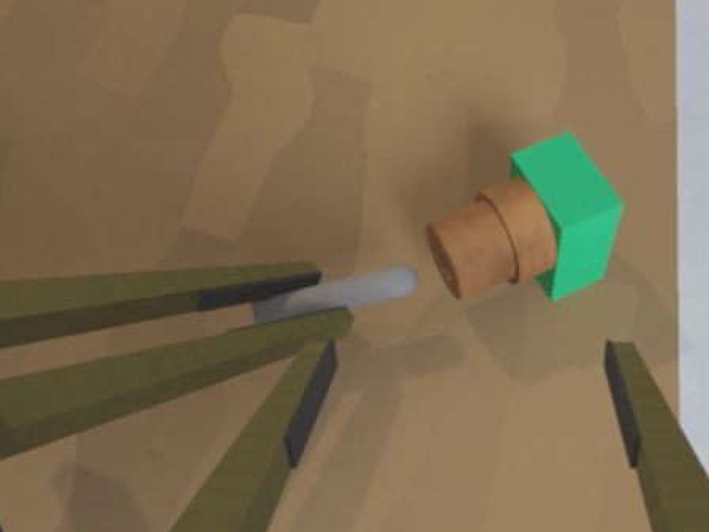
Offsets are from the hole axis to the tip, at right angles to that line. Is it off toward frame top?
No

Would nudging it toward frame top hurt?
No

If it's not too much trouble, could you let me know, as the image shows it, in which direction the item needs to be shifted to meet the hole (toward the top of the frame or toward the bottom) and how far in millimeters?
Toward the top of the frame, 0.6 mm

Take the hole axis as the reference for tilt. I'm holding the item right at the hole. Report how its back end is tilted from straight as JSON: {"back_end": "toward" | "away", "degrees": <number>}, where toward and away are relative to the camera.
{"back_end": "away", "degrees": 7}

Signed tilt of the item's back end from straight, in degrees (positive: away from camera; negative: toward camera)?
+7°

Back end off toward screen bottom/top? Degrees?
Toward screen top, 8°

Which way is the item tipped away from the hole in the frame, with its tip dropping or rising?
dropping

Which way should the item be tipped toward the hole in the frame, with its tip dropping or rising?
rising
